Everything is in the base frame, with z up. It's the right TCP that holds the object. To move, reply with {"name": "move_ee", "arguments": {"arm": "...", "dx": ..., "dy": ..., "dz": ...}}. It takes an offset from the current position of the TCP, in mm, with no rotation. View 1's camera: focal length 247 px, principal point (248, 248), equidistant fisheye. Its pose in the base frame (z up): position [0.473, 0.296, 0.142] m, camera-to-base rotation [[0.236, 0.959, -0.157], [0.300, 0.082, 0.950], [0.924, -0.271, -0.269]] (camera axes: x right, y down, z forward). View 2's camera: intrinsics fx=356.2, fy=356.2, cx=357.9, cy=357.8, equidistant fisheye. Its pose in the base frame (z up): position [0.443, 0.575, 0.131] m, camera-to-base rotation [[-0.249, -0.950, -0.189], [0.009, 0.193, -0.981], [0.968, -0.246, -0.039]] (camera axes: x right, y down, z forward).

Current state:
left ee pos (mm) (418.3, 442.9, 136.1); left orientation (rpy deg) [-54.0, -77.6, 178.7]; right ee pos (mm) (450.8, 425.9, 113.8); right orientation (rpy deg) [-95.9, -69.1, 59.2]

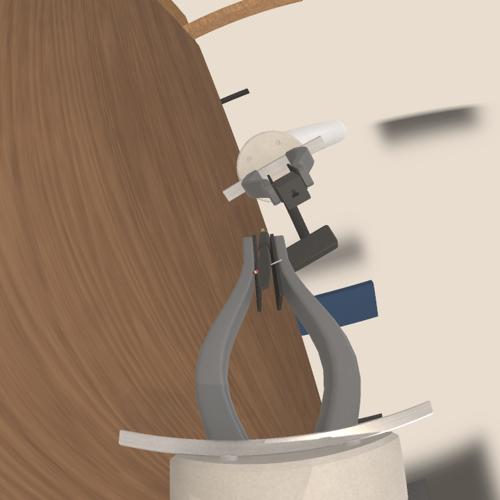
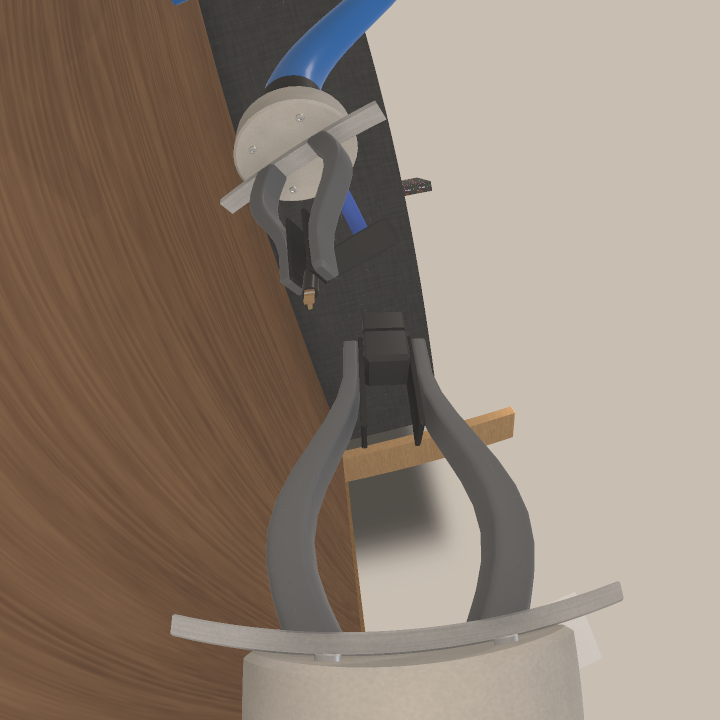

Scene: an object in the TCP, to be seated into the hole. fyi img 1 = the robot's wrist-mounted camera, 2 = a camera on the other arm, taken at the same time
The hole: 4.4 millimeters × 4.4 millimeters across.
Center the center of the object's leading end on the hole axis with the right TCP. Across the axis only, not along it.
{"name": "move_ee", "arguments": {"arm": "right", "dx": -14.5, "dy": -6.0, "dz": 24.9}}
